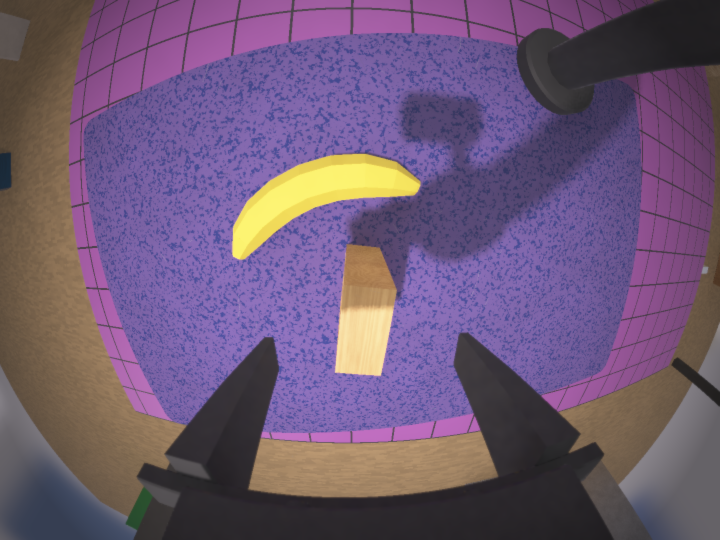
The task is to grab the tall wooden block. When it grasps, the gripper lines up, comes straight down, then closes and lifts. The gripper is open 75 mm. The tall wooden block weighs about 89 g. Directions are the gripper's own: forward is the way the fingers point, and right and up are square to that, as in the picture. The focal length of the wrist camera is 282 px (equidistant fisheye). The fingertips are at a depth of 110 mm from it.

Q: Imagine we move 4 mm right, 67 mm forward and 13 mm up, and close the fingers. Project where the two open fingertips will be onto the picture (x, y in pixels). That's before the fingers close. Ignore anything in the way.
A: [306, 272] and [429, 271]

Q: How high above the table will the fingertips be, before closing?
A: 68 mm

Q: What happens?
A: It's held firmly, and lifts cleanly.
